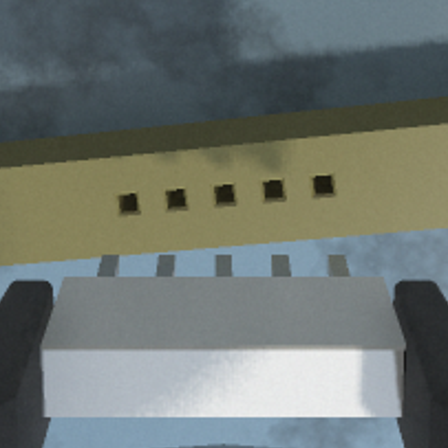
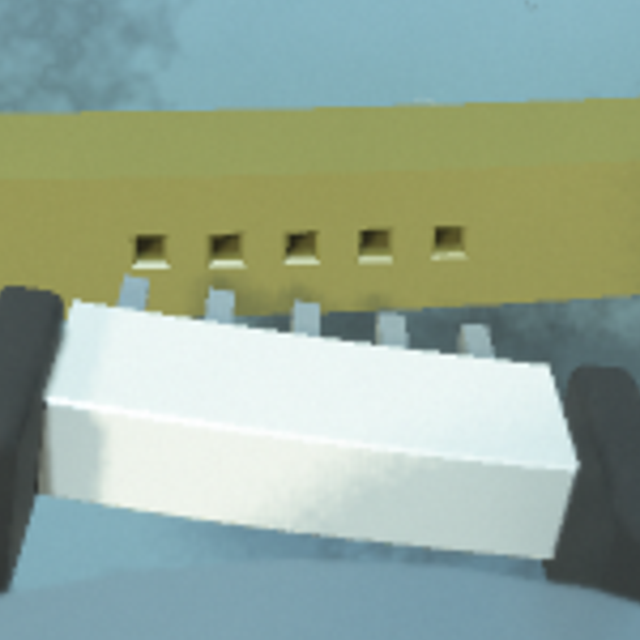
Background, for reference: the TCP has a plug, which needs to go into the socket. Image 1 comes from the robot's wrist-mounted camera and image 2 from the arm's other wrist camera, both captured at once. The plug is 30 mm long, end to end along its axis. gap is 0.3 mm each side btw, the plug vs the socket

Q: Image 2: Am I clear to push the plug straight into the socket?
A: Not yet. Tilt the plug's rear end 5° to the right and 5° further from the camera, pivoting on its leading end. Roll it 8° anticlockwise, as seen from its rear end. Shift the plug 1 mm to the right and 4 mm further from the camera. Then slide it straight in.
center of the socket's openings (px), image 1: [223, 195]
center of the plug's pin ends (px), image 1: [223, 262]
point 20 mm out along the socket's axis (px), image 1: [207, 241]
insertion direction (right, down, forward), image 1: [0.12, -0.15, 0.98]
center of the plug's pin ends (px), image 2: [305, 313]
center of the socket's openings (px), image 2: [301, 248]
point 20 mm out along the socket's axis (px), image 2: [323, 346]
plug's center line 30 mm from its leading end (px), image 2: [305, 486]
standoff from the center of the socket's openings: 20 mm
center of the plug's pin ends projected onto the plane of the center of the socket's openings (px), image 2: [285, 220]
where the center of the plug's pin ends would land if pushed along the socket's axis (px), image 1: [237, 214]
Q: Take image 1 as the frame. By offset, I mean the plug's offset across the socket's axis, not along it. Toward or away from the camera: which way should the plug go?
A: Toward the camera
